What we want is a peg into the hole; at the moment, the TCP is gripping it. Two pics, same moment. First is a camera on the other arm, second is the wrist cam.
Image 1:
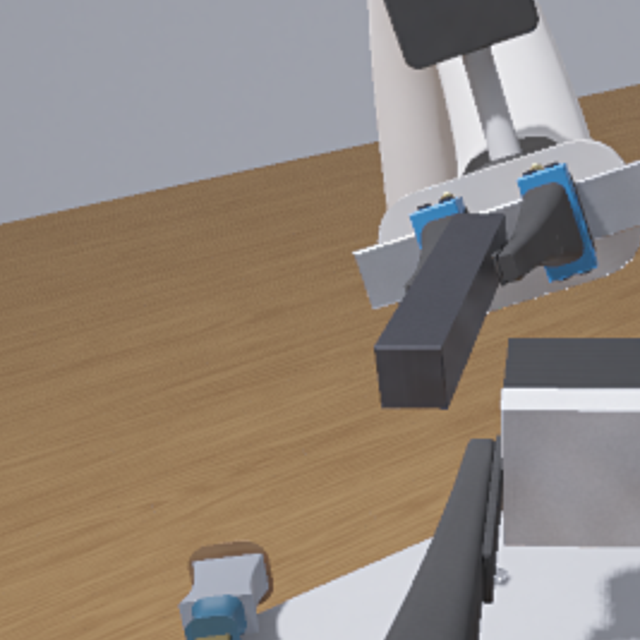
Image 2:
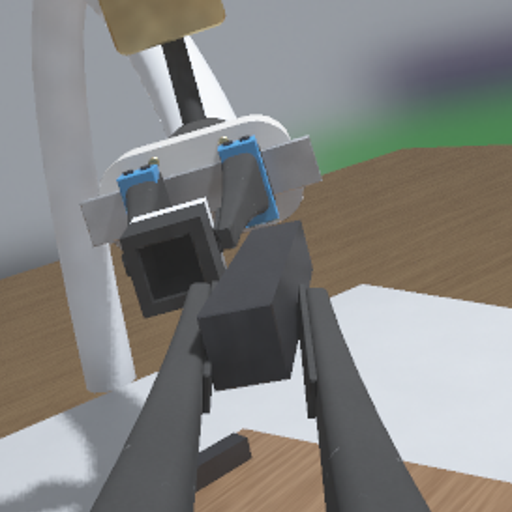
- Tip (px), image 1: (410, 378)
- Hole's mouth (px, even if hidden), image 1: (575, 399)
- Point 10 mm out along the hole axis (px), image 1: (574, 378)
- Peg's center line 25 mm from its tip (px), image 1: (436, 328)
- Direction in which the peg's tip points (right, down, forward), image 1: [-0.17, 0.32, -0.93]
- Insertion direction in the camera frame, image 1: [-0.06, 0.27, -0.96]
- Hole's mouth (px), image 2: (171, 267)
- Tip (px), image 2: (282, 249)
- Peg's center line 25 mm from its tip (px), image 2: (273, 269)
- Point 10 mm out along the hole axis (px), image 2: (168, 277)
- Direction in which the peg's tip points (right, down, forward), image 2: [0.20, -0.04, 0.98]
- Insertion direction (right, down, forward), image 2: [0.08, -0.07, 0.99]
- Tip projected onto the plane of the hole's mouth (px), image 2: (280, 240)
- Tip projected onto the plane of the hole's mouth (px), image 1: (403, 402)
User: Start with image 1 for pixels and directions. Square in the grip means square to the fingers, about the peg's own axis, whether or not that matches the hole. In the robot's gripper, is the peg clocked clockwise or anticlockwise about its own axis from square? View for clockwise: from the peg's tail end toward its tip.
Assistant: Anticlockwise
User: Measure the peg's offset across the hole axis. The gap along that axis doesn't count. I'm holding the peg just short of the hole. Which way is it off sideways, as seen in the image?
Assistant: Left.
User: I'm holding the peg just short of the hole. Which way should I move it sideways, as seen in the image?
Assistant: Right.
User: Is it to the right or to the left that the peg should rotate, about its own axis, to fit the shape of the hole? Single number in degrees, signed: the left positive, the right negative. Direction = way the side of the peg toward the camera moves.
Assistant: -3
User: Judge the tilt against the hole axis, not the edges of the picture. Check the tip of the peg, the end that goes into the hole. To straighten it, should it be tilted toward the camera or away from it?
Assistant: Toward the camera
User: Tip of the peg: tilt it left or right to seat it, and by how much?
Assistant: Right by 6°
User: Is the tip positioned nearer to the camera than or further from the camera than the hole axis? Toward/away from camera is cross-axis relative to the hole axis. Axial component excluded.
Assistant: Further
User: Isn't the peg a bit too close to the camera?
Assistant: No
